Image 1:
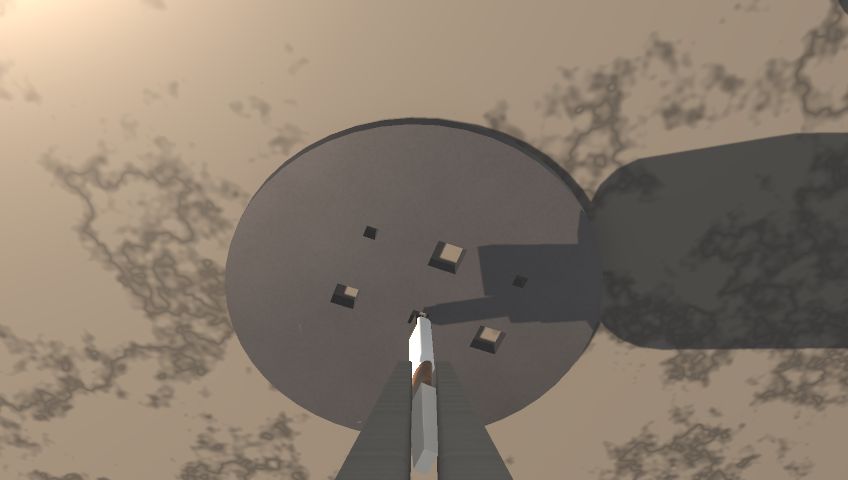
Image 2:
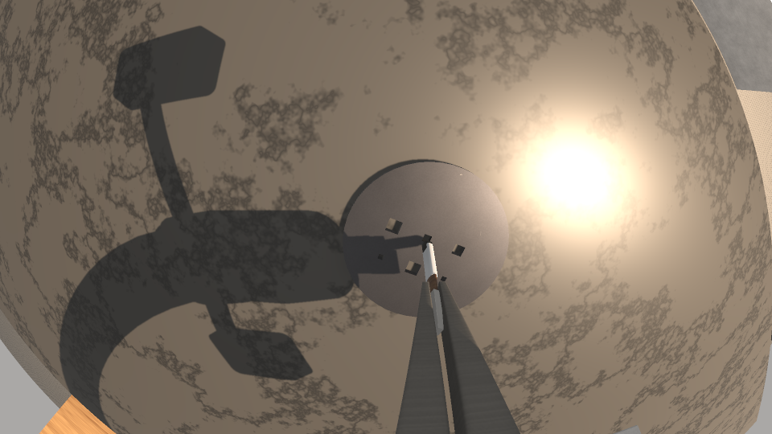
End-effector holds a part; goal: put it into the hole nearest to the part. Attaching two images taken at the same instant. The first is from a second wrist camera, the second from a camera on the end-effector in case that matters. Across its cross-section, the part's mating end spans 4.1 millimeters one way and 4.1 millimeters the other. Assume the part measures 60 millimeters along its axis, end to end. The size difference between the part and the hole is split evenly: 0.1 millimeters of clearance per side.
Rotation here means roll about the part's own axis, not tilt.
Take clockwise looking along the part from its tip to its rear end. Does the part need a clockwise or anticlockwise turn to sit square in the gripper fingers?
Clockwise
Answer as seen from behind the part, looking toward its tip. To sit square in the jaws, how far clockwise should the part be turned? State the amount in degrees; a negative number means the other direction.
-25
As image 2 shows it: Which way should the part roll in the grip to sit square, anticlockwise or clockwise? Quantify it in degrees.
Anticlockwise, 25°
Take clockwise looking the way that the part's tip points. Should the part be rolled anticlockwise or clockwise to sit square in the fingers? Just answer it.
Anticlockwise
